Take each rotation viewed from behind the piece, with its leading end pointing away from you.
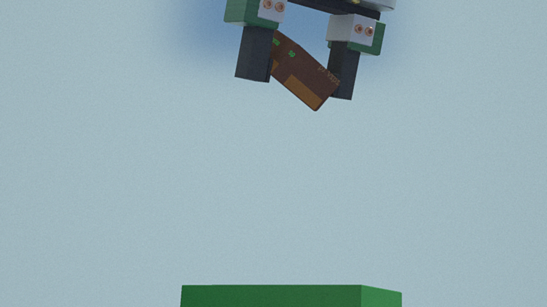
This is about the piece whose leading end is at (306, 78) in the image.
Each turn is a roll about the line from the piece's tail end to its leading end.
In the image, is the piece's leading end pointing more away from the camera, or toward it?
Toward
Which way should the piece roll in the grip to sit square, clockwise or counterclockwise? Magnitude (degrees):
Clockwise, 24 degrees
